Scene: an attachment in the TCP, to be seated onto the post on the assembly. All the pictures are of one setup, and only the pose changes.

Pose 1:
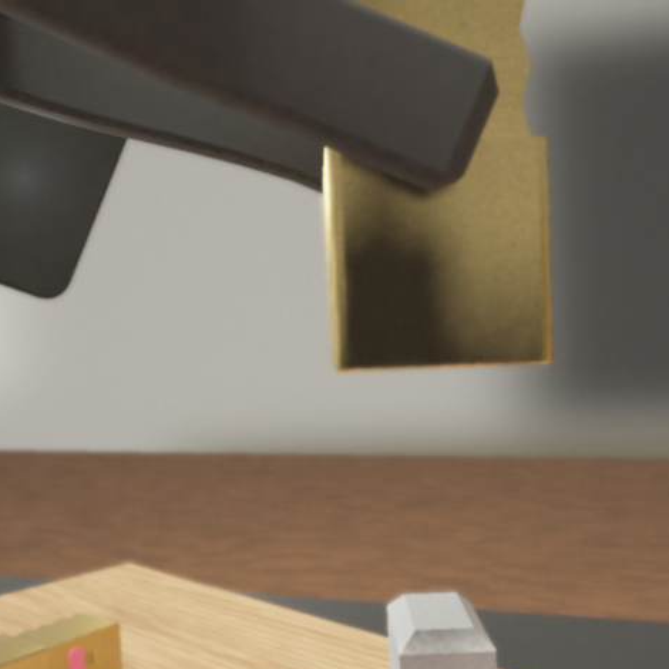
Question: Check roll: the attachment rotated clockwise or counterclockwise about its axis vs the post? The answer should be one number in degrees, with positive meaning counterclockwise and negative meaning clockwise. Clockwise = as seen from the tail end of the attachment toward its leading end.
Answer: 0
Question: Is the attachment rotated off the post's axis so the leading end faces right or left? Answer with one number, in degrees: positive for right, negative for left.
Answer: 0
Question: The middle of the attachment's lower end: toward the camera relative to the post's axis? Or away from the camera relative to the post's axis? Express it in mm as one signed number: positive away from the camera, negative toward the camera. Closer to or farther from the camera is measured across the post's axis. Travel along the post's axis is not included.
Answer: 0
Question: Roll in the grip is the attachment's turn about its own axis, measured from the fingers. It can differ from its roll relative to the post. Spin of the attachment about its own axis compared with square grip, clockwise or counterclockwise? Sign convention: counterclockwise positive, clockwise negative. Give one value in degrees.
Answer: 0
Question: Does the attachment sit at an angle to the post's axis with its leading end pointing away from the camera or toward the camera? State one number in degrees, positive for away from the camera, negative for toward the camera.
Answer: 0
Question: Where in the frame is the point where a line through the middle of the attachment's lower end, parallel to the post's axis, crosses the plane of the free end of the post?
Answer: (436, 609)

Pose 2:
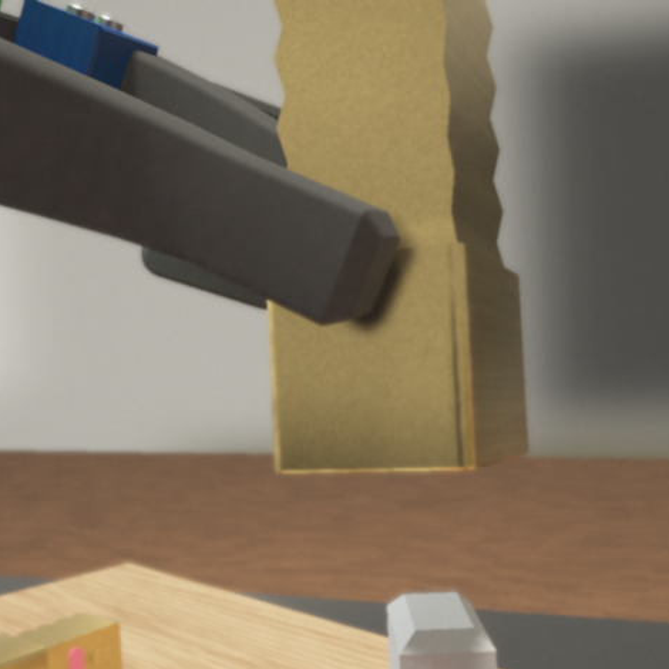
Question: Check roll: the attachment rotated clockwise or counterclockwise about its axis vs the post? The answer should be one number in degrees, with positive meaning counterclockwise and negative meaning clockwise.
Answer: -24
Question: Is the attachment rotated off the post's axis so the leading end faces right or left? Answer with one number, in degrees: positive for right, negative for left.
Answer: 1
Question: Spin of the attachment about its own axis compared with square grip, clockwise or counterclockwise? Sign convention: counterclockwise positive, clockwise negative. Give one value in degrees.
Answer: 0
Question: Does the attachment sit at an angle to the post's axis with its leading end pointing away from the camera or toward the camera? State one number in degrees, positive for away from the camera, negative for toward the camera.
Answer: -6
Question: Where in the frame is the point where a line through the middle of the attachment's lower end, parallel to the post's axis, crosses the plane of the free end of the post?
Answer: (415, 610)

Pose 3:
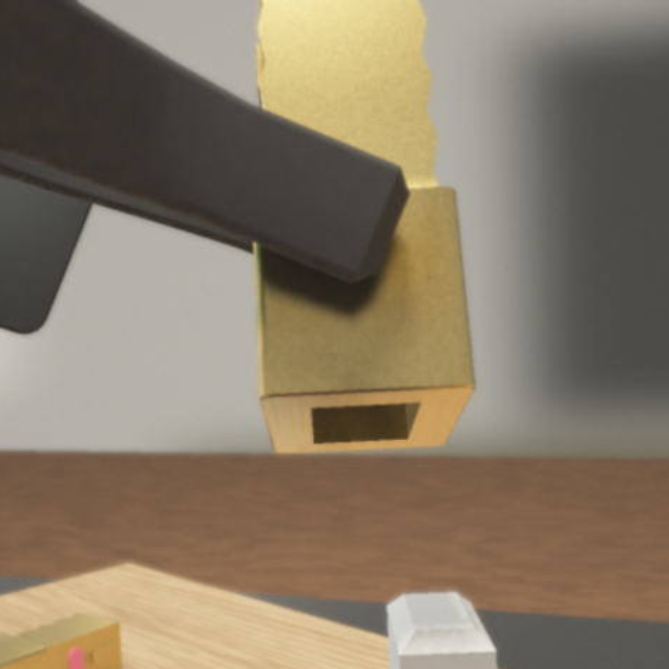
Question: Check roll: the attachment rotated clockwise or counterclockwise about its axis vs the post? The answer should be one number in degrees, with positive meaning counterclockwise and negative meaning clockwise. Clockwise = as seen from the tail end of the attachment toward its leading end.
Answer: 0
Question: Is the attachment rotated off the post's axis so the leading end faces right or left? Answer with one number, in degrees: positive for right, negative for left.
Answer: 2
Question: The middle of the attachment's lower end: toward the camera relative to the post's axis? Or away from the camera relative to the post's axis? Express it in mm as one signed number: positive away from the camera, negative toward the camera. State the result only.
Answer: -1
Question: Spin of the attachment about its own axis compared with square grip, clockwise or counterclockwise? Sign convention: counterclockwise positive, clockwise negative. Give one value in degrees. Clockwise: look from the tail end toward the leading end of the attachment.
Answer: 0
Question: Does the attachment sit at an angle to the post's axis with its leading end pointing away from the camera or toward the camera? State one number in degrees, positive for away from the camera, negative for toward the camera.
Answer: -20
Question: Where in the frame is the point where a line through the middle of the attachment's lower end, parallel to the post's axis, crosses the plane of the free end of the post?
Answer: (370, 613)
